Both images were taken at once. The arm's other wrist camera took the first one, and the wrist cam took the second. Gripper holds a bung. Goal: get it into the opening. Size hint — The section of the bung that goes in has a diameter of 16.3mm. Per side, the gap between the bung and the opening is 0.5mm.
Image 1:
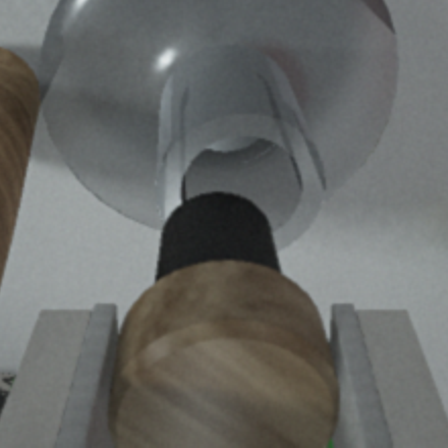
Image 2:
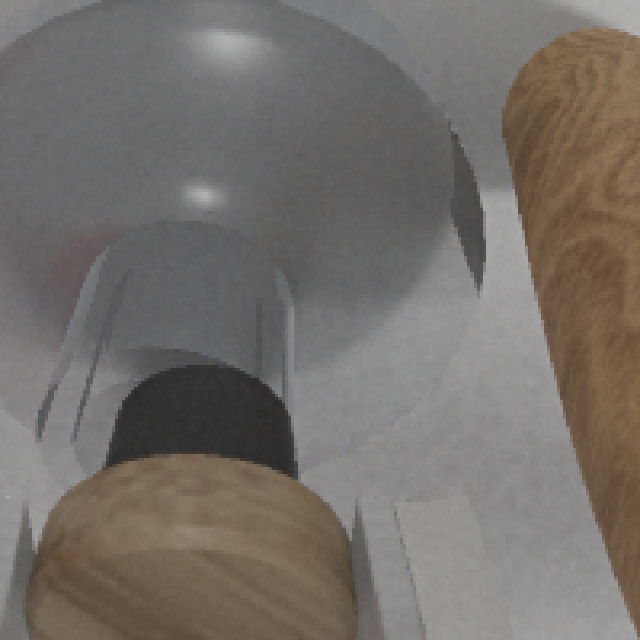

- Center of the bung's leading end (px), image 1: (216, 239)
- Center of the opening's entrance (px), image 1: (241, 190)
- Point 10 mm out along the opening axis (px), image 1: (251, 243)
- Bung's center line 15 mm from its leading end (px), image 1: (221, 340)
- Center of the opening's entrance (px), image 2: (164, 449)
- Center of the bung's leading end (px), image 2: (203, 433)
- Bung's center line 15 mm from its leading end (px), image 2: (195, 557)
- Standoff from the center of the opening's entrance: 3.2 mm
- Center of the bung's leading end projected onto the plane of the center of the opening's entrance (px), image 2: (206, 410)
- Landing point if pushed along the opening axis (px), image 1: (214, 223)
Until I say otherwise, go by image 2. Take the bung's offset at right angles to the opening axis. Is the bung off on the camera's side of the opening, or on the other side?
the camera's side
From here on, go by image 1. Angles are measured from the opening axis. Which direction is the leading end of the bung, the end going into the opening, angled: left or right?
right
